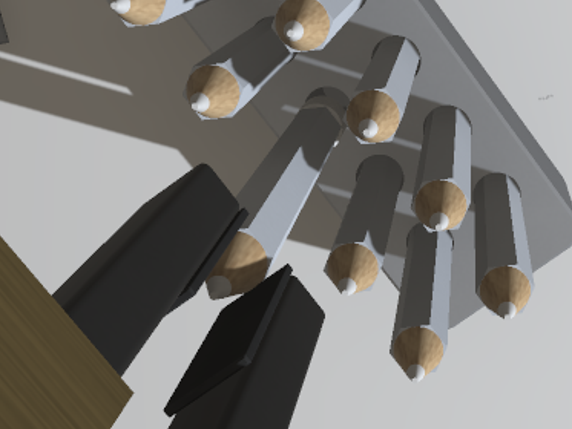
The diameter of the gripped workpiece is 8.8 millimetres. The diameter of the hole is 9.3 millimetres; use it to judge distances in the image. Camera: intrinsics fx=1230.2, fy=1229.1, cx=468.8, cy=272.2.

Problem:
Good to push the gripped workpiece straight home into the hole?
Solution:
Yes. It's lined up and straight, so guide it straight in.

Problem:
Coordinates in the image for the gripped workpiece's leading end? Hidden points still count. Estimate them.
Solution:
[323, 118]

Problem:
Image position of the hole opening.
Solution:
[328, 110]

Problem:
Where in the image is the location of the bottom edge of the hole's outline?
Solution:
[328, 135]

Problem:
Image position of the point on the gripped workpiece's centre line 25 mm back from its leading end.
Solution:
[305, 146]

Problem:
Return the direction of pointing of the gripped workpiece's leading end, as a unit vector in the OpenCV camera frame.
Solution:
[0.00, -0.30, 0.95]

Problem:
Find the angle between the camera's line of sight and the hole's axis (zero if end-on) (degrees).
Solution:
12°

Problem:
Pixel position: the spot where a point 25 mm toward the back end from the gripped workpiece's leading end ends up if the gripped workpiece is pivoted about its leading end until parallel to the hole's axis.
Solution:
[305, 146]

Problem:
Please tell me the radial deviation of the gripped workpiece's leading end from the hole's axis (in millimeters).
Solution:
0.0 mm
